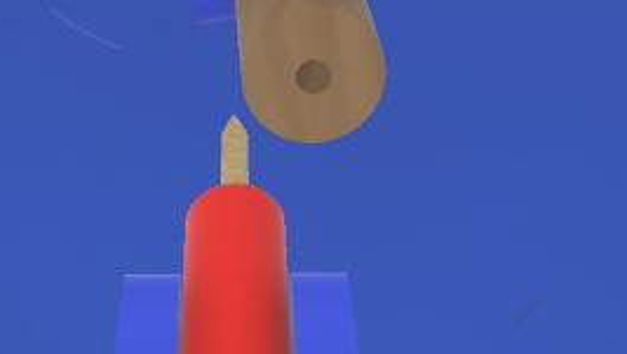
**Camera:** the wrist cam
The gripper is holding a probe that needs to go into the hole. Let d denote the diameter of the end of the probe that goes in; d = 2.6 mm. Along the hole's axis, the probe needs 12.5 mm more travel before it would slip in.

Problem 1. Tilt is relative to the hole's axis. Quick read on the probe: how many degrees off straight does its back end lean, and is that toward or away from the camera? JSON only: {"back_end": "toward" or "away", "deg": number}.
{"back_end": "away", "deg": 6}

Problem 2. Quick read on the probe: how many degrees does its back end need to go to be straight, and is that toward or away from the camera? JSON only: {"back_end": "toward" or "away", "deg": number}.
{"back_end": "toward", "deg": 6}

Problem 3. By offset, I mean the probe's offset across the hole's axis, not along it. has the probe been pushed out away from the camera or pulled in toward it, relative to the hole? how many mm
pulled in toward the camera, 2.3 mm

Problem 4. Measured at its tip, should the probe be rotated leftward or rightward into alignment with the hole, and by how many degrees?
Leftward, 2°

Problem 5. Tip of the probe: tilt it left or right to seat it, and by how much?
Left by 2°

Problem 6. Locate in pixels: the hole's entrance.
(313, 76)

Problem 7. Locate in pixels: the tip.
(234, 116)

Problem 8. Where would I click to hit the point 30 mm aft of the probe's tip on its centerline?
(235, 298)

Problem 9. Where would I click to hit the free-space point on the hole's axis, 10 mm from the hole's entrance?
(321, 114)

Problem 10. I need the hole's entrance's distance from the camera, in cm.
15.5 cm

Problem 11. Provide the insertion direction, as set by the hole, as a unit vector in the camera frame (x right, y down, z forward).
[-0.01, -0.55, 0.84]

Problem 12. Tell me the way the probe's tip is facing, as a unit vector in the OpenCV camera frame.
[0.02, -0.64, 0.77]

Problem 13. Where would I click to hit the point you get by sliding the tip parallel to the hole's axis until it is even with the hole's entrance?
(230, 69)

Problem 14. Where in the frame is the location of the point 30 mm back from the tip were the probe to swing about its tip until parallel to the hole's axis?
(245, 265)
